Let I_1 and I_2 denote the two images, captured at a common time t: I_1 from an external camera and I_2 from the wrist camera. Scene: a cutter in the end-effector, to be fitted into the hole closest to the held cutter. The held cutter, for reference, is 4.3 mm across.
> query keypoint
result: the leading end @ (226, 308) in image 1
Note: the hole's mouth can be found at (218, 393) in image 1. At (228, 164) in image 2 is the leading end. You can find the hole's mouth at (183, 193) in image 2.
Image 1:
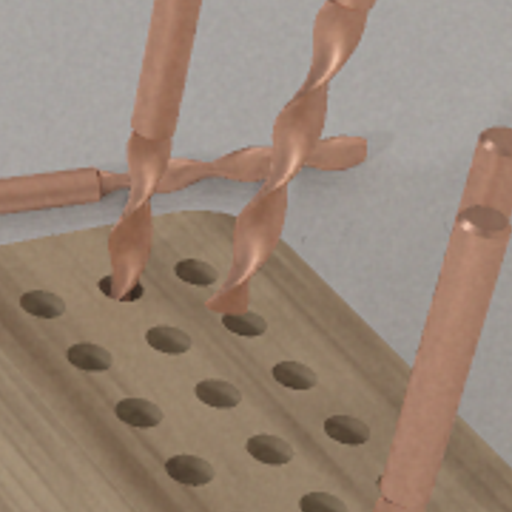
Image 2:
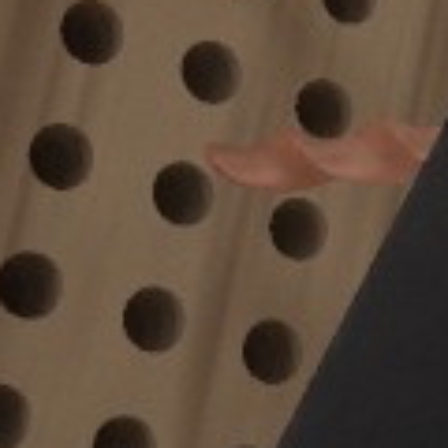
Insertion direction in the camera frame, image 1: [-0.21, 0.75, 0.63]
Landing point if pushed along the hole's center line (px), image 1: (206, 394)
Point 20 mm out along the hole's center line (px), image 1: (259, 217)
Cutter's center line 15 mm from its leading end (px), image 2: (353, 152)
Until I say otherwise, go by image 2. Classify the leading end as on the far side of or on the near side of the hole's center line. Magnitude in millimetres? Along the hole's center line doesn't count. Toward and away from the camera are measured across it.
0.9 mm to the near side
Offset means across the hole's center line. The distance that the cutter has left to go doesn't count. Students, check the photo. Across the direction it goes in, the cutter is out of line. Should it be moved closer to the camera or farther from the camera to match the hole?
Farther
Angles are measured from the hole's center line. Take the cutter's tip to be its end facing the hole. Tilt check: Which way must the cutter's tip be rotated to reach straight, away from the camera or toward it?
The tip must be rotated 4° away from the camera.
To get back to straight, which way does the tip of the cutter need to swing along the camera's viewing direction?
Away from the camera
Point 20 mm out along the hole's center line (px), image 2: (311, 150)
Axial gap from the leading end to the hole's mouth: 10.0 mm
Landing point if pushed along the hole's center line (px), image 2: (167, 185)
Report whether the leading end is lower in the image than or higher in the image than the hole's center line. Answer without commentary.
Higher
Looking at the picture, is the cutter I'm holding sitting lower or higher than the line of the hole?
higher
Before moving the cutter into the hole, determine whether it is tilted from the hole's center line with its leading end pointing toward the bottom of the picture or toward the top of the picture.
Up
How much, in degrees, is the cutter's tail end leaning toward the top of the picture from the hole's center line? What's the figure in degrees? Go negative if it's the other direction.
-7
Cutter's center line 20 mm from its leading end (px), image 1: (298, 127)
